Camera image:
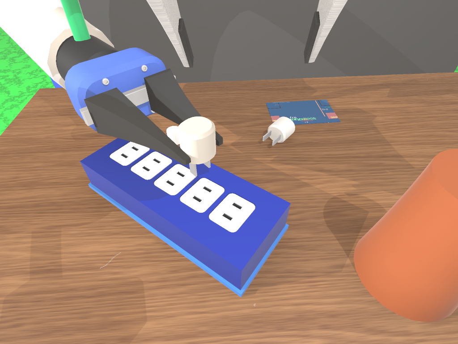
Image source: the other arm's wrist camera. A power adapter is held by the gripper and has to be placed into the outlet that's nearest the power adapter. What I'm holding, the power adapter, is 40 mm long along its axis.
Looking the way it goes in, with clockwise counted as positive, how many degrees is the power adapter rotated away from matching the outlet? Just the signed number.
+11
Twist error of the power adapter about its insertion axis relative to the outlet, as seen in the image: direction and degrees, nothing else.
clockwise 11°
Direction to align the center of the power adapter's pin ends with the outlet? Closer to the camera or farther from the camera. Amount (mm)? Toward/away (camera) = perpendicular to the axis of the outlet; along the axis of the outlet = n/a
0.6 mm closer
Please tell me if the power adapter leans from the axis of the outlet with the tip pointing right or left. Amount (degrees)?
0 degrees
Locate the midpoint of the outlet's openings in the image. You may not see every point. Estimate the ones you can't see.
(202, 194)
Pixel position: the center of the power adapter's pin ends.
(200, 169)
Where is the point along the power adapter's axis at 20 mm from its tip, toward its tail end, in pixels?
(198, 149)
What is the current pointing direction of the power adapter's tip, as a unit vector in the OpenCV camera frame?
[0.00, 0.69, 0.73]
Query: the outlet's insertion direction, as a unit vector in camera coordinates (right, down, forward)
[0.01, 0.71, 0.71]
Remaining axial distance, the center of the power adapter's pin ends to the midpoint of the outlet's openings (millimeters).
26.3 mm
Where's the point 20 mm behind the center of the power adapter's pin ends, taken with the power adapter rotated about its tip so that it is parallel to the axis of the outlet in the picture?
(198, 149)
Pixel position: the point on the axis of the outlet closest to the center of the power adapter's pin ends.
(200, 170)
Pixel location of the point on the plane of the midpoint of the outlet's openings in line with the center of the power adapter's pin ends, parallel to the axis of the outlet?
(202, 193)
